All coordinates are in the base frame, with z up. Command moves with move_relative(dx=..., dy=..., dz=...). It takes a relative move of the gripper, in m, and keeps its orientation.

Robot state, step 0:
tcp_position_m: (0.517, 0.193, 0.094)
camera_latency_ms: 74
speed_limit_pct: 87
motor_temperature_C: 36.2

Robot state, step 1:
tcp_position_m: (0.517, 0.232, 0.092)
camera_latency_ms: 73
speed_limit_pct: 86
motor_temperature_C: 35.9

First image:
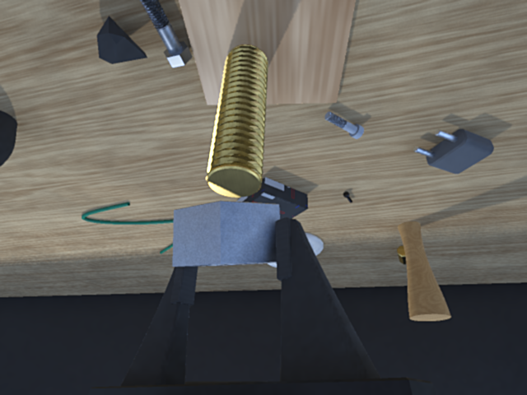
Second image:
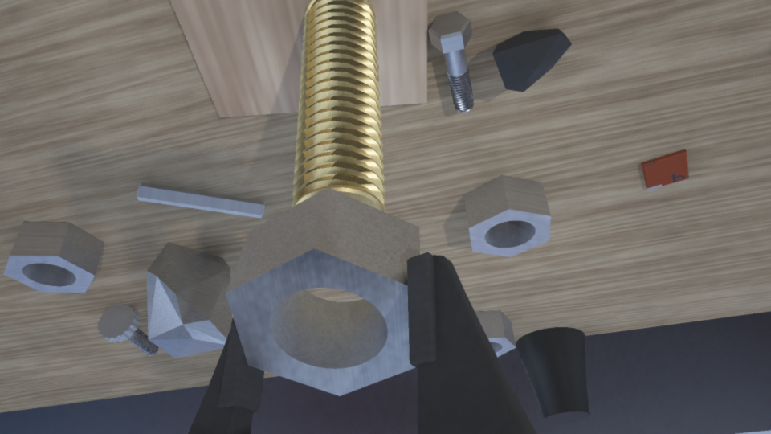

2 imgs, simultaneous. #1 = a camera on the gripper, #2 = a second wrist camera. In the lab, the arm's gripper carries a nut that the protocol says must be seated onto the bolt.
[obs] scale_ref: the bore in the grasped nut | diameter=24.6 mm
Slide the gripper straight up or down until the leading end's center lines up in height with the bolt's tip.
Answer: move_relative(dx=0.000, dy=0.000, dz=-0.013)

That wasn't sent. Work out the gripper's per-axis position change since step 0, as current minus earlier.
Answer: (0.000, 0.039, -0.002)

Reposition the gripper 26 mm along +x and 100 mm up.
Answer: move_relative(dx=0.026, dy=0.000, dz=0.100)
